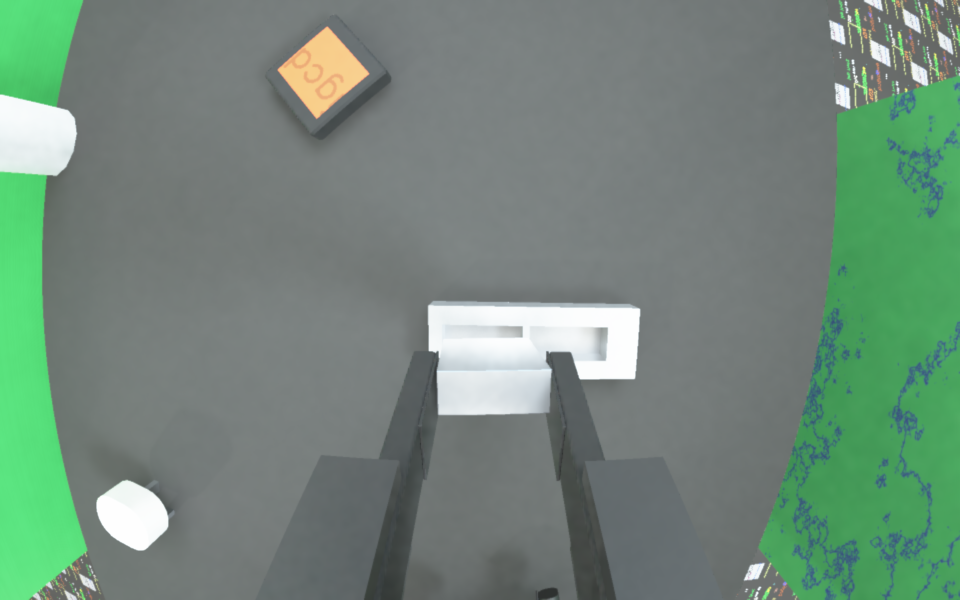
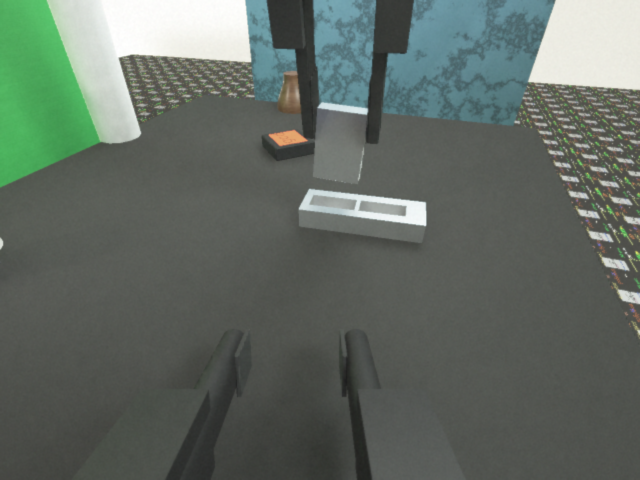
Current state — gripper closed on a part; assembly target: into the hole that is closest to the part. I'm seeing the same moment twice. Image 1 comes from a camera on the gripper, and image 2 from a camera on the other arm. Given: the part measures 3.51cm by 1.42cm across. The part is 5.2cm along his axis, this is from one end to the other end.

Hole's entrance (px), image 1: (482, 343)
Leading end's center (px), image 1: (486, 355)
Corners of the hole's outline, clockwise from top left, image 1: (441, 324), (523, 325), (522, 361), (441, 359)
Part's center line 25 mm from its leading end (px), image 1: (489, 370)
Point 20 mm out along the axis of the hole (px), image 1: (481, 353)
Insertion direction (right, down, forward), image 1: [0.03, -0.12, 0.99]
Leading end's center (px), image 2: (336, 176)
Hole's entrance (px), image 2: (333, 202)
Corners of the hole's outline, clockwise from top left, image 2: (313, 194), (357, 199), (354, 210), (308, 204)
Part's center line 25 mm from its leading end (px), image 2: (340, 146)
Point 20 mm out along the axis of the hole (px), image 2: (333, 180)
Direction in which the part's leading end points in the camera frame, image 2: [-0.07, 0.80, 0.60]
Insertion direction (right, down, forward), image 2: [0.00, 0.80, 0.60]
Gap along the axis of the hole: 2.34 cm
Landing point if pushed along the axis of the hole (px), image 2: (335, 202)
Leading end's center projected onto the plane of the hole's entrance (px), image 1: (486, 343)

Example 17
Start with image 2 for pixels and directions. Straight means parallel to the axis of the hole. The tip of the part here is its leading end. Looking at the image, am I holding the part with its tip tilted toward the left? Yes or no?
Yes

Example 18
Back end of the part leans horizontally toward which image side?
Right

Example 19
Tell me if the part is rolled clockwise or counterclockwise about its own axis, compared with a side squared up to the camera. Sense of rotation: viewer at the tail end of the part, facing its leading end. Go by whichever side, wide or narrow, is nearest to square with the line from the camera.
Clockwise

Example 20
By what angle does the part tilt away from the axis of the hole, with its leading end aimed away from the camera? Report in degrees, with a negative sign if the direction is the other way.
0

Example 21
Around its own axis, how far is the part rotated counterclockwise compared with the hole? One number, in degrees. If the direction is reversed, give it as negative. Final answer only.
+1

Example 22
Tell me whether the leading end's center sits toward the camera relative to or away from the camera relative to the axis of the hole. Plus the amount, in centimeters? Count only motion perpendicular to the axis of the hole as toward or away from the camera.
0.04 cm toward

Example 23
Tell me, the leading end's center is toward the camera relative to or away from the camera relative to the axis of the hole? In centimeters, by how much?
0.04 cm toward

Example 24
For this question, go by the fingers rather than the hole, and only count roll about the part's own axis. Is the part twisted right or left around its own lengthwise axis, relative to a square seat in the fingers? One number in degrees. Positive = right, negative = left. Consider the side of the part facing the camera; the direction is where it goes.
0
